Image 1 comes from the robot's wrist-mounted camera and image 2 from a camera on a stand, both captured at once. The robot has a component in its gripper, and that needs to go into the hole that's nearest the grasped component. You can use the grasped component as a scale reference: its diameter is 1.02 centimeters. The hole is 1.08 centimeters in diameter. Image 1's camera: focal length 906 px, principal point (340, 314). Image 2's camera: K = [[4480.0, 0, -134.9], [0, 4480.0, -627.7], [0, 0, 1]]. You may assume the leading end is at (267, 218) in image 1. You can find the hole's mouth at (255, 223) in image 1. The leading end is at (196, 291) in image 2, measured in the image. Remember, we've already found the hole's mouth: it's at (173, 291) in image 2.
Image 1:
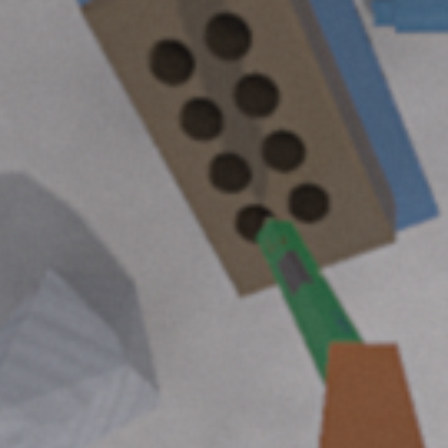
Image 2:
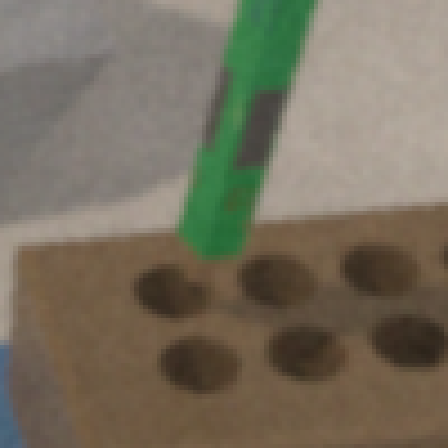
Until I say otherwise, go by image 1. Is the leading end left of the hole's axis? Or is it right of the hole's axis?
Right
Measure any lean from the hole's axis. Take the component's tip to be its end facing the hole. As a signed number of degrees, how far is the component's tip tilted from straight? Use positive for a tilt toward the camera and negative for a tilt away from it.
-12°
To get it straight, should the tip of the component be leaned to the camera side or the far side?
Lean it 12° to the camera side.
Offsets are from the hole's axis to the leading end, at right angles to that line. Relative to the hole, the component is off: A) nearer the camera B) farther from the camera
A
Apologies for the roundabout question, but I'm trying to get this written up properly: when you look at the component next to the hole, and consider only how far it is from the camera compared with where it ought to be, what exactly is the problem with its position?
It's too close to the camera
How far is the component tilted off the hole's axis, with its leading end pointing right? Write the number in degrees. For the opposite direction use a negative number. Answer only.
-13
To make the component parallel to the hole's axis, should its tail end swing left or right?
Left
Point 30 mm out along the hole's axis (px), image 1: (238, 285)
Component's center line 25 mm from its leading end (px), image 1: (286, 254)
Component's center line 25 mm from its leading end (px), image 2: (226, 186)
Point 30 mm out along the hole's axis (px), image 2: (189, 113)
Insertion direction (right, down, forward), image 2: [-0.03, 0.87, 0.50]
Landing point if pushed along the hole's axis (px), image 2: (194, 313)
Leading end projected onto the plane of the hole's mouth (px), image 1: (269, 211)
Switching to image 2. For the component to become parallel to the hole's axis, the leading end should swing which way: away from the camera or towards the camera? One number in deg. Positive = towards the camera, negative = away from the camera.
17
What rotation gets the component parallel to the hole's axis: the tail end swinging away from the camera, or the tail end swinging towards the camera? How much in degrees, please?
17° away
